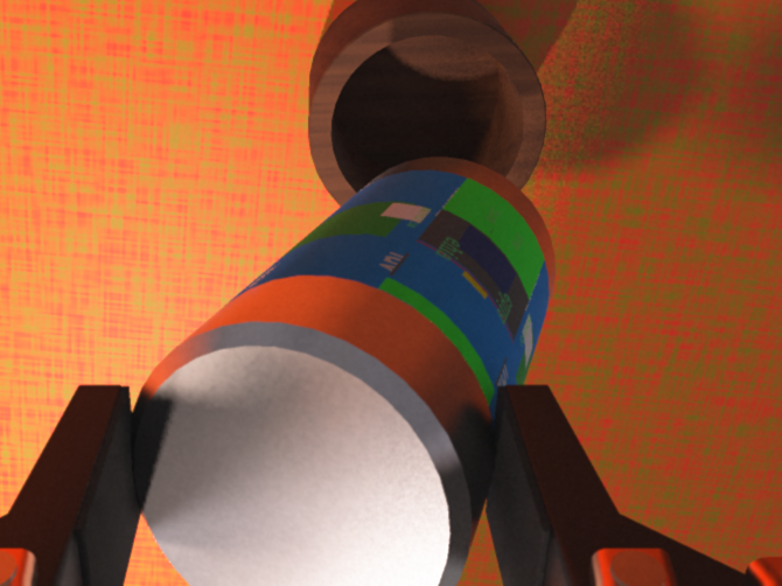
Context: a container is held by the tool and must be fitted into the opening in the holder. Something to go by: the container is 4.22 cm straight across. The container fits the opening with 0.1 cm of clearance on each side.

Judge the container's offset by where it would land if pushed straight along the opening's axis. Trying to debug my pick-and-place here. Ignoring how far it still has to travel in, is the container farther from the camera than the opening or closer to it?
Farther

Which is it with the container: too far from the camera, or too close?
Too far from the camera, 11.4 mm.

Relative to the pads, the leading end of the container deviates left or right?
Right

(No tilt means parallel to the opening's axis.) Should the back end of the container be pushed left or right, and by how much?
Right, 17°

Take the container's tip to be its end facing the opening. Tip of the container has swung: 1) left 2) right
2

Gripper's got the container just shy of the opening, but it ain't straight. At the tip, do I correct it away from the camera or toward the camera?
Toward

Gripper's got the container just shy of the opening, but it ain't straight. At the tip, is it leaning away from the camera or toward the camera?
Away
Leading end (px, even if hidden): [445, 260]
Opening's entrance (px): [427, 131]
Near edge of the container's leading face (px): [422, 166]
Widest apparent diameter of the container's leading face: 198 px
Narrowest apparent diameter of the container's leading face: 180 px
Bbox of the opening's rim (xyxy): [331, 35, 523, 218]
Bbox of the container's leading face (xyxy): [352, 165, 545, 351]
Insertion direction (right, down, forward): [0.00, -0.42, 0.91]
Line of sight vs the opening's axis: 20°
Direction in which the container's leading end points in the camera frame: [0.34, -0.29, 0.89]
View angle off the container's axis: 23°
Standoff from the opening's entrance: 41.8 mm
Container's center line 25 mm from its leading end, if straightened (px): [464, 326]
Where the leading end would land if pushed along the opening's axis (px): [422, 180]
